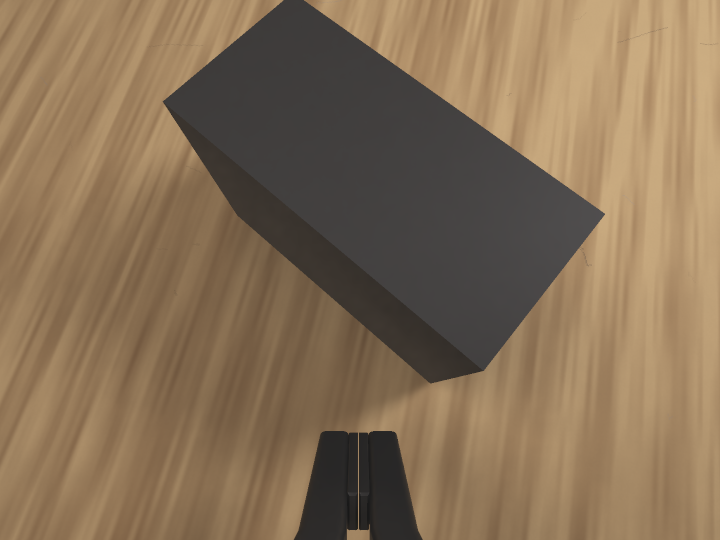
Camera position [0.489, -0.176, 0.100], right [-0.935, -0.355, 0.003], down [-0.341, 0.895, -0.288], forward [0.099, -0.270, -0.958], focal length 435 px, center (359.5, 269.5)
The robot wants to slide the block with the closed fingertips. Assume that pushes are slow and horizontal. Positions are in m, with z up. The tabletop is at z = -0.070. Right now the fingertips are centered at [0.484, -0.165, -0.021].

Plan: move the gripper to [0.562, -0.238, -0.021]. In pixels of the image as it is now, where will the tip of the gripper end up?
[214, 126]

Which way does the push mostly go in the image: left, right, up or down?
up

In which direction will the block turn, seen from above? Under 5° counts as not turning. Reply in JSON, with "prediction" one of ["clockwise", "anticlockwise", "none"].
{"prediction": "clockwise"}
